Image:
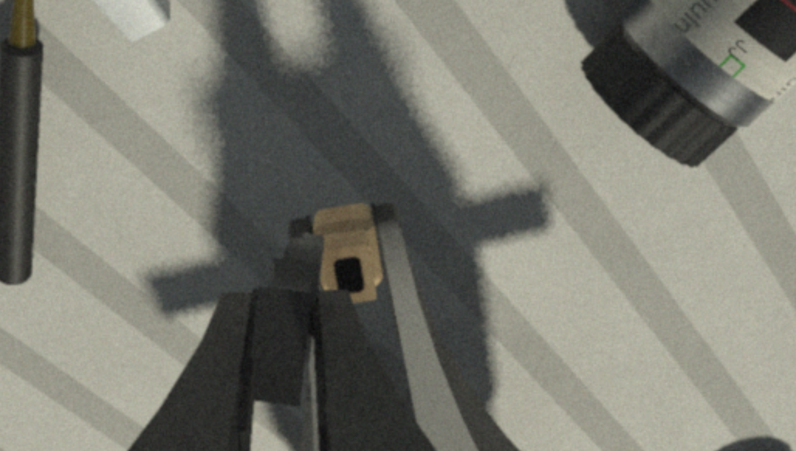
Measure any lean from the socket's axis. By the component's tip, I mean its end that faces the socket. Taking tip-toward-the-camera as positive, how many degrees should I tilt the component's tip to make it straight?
5.0 degrees
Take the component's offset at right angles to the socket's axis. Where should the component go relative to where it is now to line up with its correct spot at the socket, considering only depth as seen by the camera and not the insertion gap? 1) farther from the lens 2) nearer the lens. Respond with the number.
1
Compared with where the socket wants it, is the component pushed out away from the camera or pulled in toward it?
Pulled in
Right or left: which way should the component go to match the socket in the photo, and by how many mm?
Right, 6 mm
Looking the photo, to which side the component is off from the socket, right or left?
Left
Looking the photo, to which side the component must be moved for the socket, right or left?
Right
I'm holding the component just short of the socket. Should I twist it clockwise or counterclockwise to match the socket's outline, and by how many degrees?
Counterclockwise, 15.3 degrees.
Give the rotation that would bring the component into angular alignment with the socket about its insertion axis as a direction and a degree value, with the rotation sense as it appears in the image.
anticlockwise 15.3 deg
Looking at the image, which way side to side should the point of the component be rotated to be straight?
Left
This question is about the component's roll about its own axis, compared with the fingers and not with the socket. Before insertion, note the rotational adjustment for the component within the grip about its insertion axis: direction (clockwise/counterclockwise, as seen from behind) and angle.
Counterclockwise, 7.5°
